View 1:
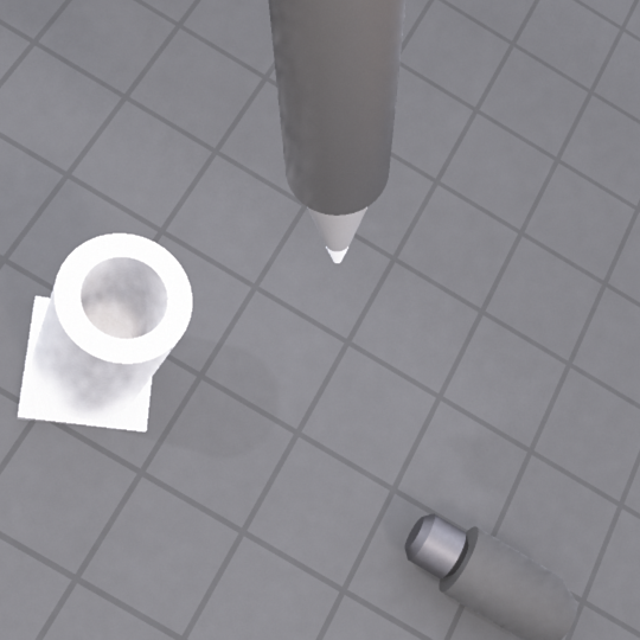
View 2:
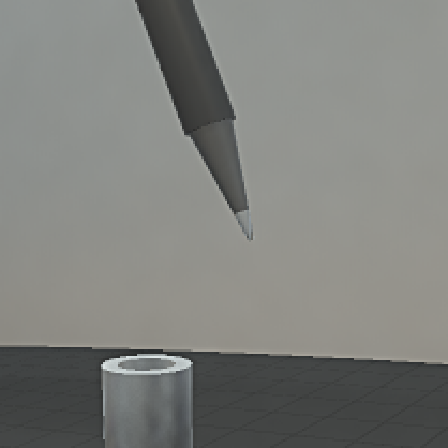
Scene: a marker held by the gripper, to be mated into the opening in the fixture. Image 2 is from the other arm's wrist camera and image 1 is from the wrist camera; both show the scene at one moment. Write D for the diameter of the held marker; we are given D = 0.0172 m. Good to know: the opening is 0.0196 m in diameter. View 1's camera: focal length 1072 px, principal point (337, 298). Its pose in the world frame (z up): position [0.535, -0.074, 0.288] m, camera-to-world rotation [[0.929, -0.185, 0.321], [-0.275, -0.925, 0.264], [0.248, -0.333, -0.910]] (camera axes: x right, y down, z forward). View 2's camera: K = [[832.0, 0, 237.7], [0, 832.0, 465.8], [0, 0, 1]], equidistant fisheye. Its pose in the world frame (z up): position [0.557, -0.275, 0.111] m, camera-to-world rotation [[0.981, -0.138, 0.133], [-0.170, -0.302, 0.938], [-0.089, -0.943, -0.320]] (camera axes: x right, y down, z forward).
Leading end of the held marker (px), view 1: (337, 259)
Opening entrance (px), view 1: (124, 297)
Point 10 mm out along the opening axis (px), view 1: (132, 282)
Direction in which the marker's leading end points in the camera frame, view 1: [0.00, 0.35, 0.94]
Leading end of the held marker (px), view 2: (251, 240)
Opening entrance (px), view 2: (146, 364)
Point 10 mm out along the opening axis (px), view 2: (145, 335)
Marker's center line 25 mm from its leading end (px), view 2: (225, 167)
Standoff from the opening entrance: 42.4 mm
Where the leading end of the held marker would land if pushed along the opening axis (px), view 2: (250, 368)
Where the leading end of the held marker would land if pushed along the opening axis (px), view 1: (275, 323)

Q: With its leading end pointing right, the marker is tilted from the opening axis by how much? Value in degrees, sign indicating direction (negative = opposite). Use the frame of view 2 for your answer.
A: +20

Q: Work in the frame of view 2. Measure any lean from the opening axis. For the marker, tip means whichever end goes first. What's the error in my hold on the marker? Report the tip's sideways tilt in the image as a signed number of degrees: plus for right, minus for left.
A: 20°

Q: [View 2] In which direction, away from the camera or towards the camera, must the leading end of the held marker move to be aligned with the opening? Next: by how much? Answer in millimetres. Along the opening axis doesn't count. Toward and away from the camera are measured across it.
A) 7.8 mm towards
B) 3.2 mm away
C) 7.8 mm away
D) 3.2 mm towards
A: C

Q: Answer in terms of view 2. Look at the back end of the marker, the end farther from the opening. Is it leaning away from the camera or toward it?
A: Away

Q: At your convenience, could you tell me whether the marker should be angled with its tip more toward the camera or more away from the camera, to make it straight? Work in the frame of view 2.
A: Away

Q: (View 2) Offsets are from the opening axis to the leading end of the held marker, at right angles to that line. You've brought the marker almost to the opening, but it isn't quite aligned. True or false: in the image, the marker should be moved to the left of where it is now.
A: True

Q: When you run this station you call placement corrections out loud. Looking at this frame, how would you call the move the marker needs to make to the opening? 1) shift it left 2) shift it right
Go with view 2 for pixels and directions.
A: 1

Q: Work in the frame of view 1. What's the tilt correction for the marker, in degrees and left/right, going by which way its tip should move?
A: 20° left

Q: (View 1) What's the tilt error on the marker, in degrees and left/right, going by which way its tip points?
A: 20° right
